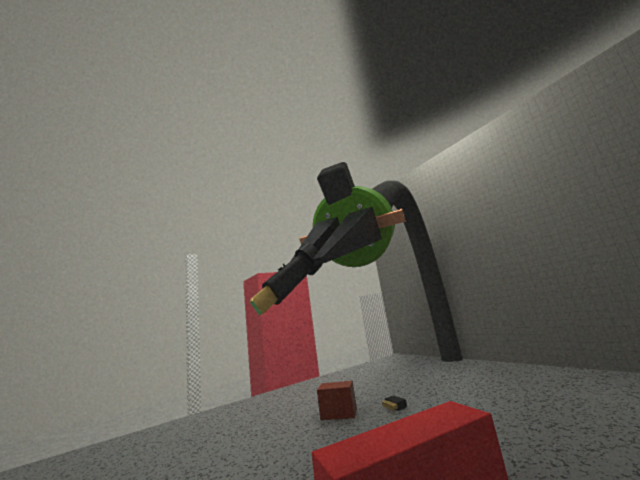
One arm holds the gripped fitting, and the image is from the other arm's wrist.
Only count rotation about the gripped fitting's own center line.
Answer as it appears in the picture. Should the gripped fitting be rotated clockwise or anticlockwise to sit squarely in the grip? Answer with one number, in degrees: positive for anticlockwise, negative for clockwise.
-17
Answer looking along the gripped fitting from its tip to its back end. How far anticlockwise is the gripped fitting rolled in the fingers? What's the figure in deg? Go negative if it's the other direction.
+17
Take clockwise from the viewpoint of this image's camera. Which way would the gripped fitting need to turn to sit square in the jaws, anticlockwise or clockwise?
Clockwise
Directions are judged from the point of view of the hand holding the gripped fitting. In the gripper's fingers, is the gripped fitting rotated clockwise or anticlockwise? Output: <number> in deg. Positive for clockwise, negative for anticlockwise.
+17
